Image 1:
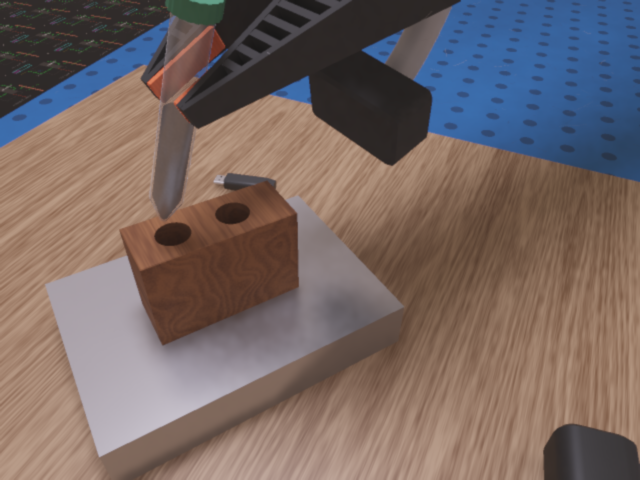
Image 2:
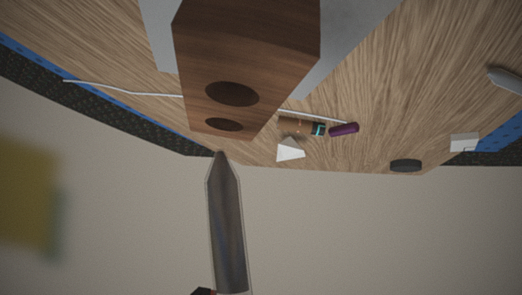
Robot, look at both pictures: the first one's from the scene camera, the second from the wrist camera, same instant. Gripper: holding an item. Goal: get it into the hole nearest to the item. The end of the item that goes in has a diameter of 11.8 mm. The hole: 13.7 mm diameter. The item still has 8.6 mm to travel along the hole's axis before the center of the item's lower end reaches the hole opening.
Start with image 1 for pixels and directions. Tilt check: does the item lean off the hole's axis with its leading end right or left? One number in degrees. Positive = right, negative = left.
-14
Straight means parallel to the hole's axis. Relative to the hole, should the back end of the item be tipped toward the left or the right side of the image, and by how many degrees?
Toward the left side, 14 degrees
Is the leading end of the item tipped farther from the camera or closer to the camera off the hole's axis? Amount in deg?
10° farther
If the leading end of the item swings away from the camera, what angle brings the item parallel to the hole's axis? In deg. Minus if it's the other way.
-10
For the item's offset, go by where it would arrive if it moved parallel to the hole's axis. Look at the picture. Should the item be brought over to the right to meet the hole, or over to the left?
right
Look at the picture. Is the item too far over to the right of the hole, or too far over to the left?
left
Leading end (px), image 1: (163, 218)
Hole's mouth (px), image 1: (172, 233)
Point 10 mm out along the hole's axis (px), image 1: (168, 213)
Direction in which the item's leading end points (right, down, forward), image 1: [-0.30, 0.66, 0.68]
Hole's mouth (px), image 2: (224, 124)
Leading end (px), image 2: (220, 150)
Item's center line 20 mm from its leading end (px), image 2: (224, 207)
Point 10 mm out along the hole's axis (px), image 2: (218, 152)
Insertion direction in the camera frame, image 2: [0.14, -0.96, 0.24]
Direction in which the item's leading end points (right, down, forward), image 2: [-0.12, -0.91, 0.39]
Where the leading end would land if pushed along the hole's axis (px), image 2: (224, 126)
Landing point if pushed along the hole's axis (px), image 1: (167, 236)
